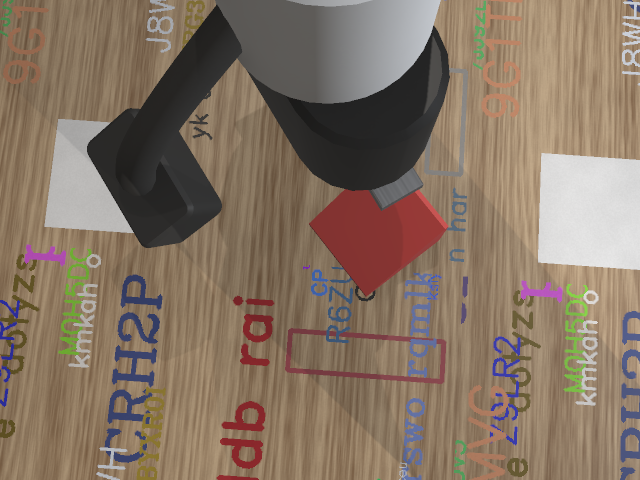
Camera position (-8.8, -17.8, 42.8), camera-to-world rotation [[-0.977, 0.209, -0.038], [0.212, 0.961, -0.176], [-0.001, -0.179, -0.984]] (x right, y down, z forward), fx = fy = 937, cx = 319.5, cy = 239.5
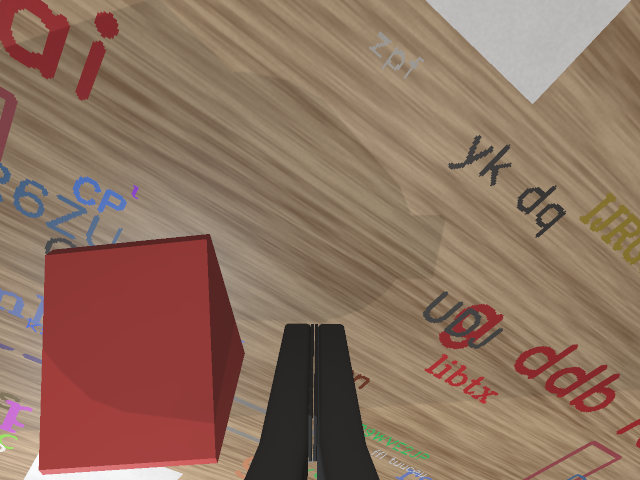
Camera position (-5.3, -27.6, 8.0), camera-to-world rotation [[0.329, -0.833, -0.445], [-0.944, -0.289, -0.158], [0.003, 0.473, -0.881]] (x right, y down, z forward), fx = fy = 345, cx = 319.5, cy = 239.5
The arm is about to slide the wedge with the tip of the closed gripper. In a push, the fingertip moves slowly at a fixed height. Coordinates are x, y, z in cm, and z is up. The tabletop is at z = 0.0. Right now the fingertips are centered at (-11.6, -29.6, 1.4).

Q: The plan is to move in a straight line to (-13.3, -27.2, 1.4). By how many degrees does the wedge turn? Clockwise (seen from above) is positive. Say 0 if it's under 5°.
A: 12

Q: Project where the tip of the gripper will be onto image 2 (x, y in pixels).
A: (209, 368)

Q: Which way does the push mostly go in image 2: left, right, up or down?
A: left

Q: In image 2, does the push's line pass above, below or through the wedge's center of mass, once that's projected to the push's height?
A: Below it

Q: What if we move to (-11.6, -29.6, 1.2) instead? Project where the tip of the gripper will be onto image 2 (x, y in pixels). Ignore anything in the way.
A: (314, 338)

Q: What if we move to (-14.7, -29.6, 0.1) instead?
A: (284, 382)

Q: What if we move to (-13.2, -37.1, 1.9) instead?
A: (530, 453)
